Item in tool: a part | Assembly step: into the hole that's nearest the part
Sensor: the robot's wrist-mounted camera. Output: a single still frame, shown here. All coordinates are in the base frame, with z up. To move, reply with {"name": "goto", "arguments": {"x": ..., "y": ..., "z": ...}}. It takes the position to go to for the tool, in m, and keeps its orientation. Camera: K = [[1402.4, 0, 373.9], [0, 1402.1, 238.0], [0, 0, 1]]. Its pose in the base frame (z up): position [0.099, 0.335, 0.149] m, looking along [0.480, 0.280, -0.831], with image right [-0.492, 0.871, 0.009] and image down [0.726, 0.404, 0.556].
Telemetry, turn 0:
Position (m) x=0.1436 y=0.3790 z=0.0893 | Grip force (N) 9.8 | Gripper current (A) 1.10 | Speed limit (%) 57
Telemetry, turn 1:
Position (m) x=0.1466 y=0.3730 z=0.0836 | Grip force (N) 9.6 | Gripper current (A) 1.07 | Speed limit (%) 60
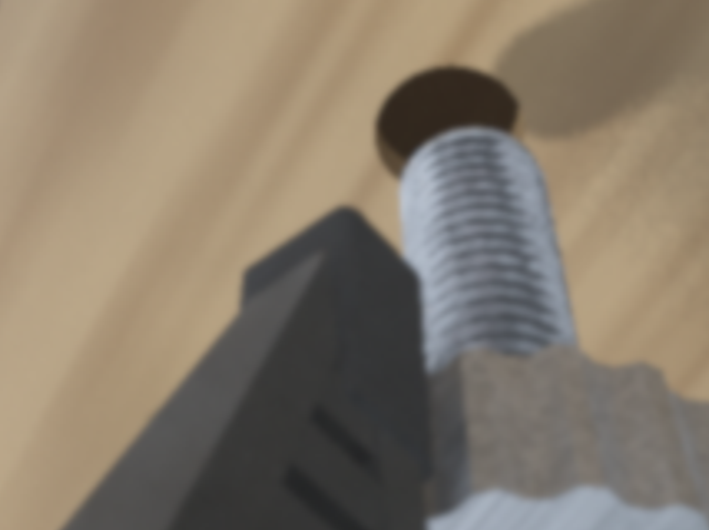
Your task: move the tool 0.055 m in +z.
{"name": "goto", "arguments": {"x": 0.1466, "y": 0.3730, "z": 0.1386}}
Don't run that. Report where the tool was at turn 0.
x=0.1436 y=0.3790 z=0.0893
